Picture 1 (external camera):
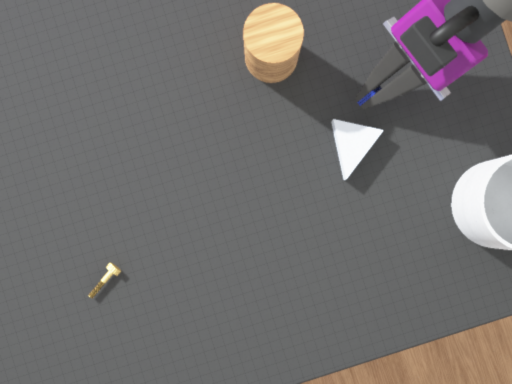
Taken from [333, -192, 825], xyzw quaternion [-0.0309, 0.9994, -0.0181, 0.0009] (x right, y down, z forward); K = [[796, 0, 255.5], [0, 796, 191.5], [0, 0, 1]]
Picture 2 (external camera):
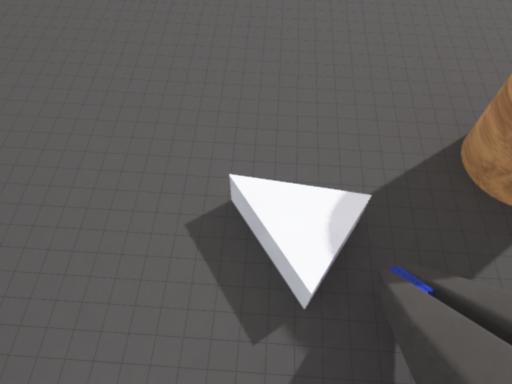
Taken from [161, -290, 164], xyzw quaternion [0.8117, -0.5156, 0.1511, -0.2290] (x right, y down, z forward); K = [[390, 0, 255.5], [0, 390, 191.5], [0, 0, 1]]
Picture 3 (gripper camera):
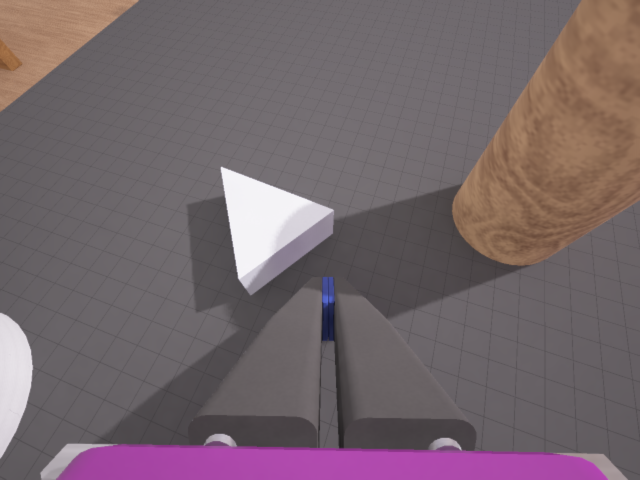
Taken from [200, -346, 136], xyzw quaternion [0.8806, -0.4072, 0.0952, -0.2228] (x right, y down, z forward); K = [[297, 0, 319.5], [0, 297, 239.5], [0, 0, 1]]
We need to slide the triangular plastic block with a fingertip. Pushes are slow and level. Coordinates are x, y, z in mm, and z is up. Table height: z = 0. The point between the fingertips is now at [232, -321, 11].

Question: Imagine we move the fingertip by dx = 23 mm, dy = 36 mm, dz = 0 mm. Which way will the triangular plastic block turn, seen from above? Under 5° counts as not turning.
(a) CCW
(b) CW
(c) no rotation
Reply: a

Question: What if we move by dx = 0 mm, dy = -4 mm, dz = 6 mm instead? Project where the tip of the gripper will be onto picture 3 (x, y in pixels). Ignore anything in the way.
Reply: [334, 295]

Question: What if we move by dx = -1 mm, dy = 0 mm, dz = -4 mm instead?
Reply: [326, 297]
